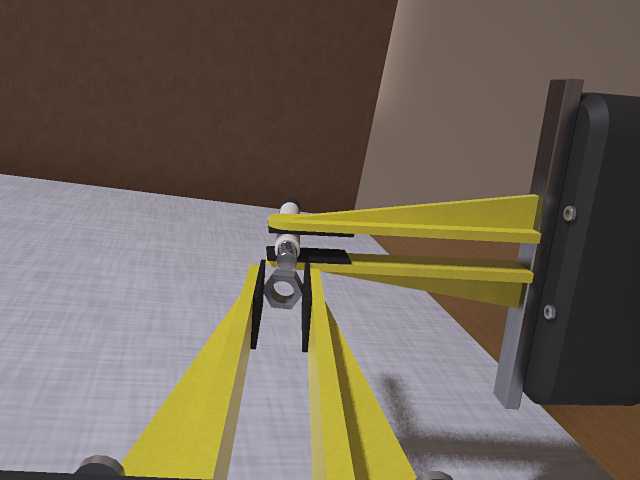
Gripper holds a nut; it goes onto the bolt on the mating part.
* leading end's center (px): (285, 285)
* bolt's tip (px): (286, 262)
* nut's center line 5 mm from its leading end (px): (282, 292)
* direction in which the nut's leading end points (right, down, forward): [0.09, -0.31, 0.95]
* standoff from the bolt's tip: 5.6 mm
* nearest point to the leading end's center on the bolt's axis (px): (286, 268)
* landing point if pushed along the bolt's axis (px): (285, 278)
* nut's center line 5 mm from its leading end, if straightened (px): (284, 291)

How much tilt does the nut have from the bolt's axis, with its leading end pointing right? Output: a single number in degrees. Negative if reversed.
7.1

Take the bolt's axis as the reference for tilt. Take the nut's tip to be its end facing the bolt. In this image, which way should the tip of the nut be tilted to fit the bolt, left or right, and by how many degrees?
Left, 7.1 degrees

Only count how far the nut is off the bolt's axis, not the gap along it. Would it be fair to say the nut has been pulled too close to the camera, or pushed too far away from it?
pushed

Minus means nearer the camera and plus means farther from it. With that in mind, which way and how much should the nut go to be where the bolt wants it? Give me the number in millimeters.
-4.8 mm
